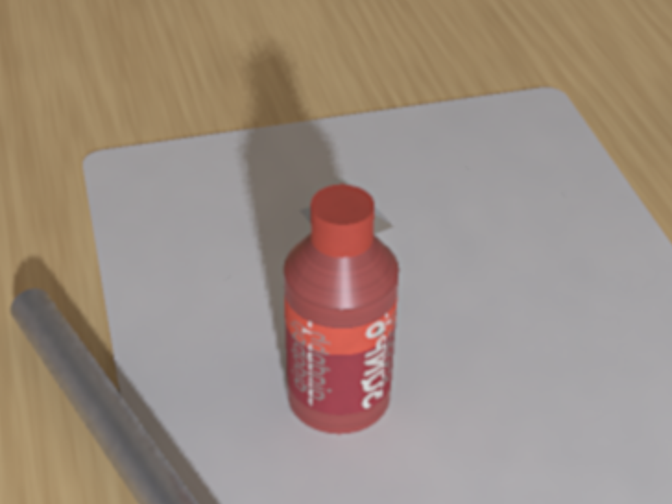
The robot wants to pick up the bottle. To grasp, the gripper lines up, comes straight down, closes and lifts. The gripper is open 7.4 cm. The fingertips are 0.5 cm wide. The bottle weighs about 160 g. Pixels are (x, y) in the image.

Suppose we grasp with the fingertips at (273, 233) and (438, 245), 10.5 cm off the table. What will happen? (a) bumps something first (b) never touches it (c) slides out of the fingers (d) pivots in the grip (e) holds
e
